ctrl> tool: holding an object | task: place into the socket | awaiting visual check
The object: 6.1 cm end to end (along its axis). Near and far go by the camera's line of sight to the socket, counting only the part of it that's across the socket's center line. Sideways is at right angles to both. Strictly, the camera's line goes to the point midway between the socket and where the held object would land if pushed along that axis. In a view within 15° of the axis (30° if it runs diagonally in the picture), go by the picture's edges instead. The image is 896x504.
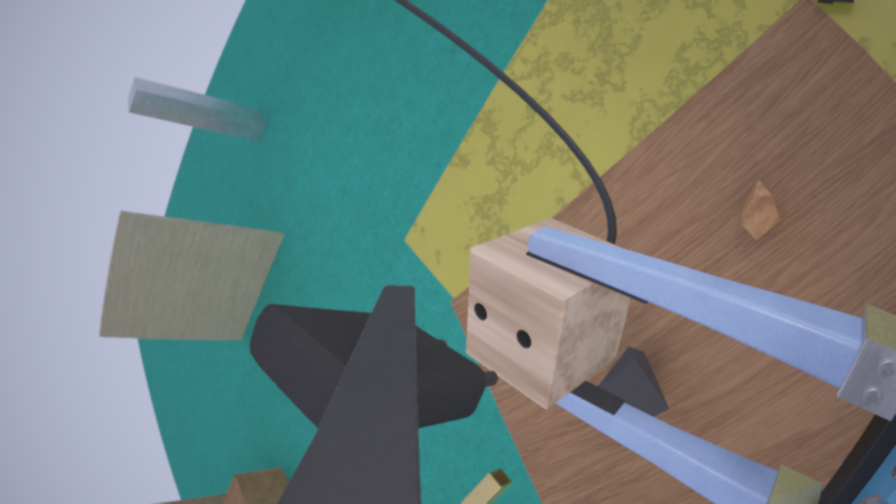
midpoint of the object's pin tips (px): [466, 361]
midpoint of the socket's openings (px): [501, 325]
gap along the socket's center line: 18.7 mm
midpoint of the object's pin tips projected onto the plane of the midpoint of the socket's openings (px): [511, 336]
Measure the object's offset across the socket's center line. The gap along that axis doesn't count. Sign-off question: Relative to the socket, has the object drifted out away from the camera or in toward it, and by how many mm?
In toward the camera, 1.8 mm
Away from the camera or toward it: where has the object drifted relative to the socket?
Toward it
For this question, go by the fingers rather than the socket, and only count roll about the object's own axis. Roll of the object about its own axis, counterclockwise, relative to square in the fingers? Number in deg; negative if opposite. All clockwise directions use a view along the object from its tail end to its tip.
-2
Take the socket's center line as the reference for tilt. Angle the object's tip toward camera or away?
toward
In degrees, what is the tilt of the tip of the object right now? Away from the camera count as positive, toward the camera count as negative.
+27°
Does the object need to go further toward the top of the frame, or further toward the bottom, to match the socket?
Further toward the top
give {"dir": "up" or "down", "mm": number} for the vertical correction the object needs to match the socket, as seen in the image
{"dir": "up", "mm": 4.8}
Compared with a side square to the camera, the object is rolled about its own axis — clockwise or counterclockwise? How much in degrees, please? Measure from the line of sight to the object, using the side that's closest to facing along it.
32 degrees clockwise
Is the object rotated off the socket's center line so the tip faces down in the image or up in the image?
down
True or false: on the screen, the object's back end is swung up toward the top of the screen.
True
